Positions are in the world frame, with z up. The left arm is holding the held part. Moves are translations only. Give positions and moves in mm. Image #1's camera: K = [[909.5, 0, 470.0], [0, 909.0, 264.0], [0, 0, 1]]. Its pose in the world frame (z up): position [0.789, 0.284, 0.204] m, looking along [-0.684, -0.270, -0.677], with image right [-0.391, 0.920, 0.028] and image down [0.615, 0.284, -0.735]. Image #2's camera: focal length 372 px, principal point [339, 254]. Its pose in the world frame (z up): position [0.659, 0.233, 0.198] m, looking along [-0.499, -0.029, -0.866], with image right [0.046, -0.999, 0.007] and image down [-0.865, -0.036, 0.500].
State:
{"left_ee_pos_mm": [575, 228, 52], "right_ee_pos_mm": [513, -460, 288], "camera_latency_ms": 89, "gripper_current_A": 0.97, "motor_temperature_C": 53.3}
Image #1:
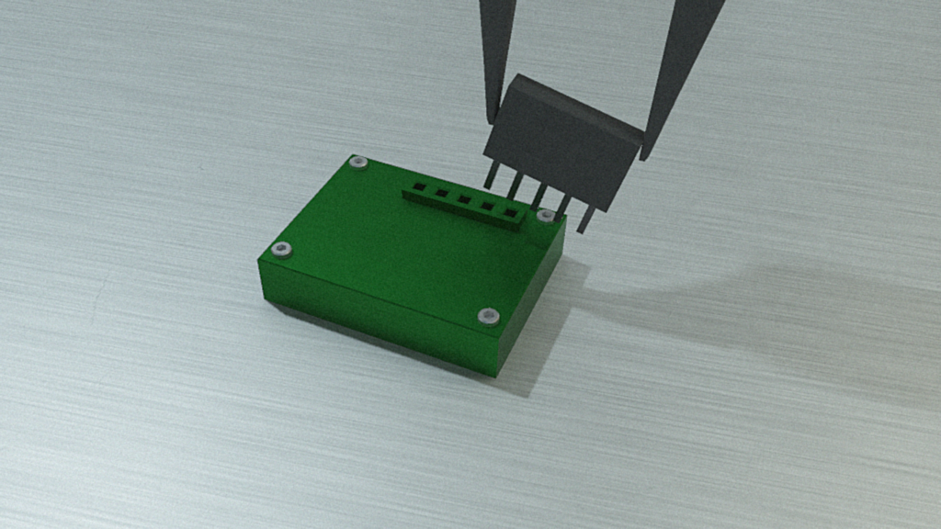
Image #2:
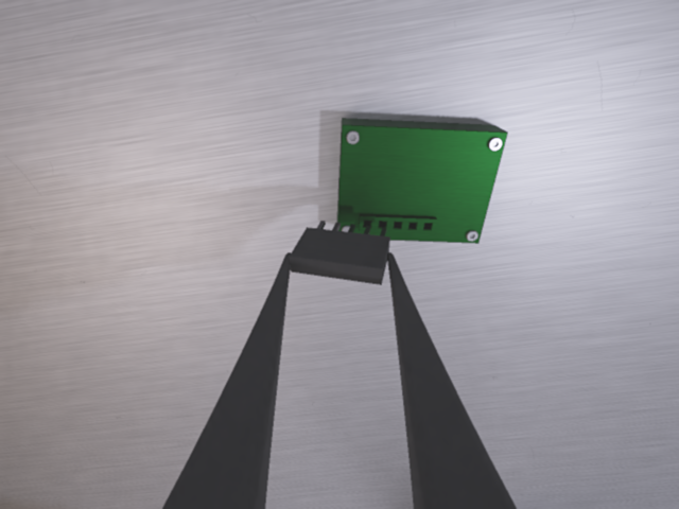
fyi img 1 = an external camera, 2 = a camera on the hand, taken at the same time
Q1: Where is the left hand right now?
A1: [575, 228, 52]
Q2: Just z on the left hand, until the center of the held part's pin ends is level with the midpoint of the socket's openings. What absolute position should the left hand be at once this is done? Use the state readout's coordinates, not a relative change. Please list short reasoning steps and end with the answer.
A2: Now at [575, 228, 52]
Move by [0, 0, -4]
x: 575 + 0 = 575
y: 228 + 0 = 228
z: 52 - 4 = 48
Answer: [575, 228, 48]
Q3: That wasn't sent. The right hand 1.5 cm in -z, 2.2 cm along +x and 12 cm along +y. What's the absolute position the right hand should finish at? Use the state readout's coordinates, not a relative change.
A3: [535, -340, 273]
